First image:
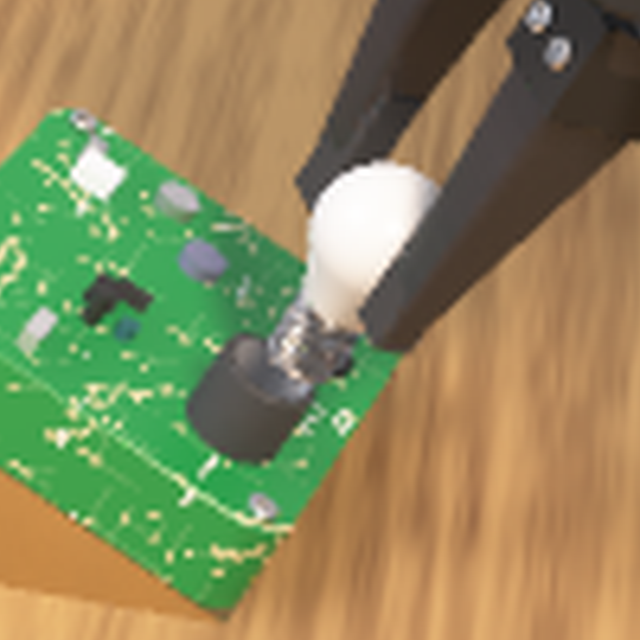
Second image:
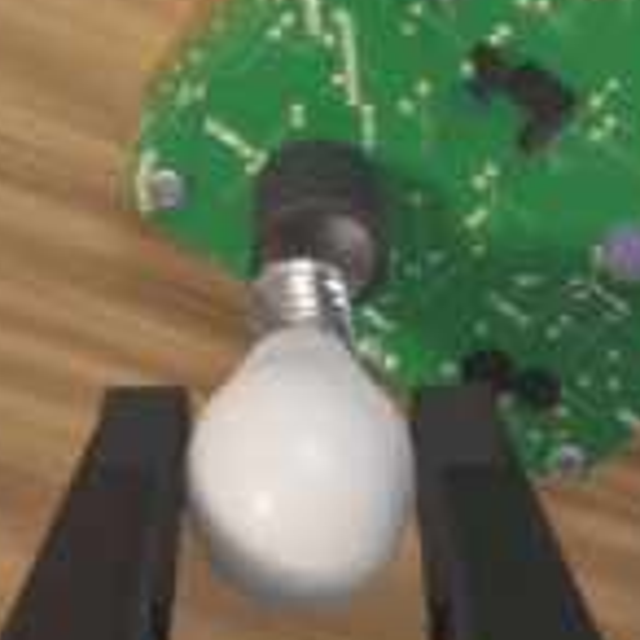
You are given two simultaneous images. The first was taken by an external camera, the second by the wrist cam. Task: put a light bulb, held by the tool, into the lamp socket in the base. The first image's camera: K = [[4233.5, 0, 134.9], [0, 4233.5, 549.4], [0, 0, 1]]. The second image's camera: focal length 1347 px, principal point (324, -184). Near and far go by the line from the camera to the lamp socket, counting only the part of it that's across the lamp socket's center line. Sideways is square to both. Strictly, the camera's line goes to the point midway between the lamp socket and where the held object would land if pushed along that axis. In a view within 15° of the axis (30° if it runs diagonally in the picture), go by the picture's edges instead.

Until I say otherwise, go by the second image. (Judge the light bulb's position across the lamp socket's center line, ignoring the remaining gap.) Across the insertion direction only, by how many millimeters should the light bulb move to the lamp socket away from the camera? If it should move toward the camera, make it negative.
-1.7 mm

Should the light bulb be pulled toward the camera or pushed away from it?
pulled

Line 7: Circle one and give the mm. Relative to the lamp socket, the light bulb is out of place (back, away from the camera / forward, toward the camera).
Back, away from the camera, 1.7 mm

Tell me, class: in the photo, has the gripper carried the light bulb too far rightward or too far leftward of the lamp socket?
It has carried it too far leftward.
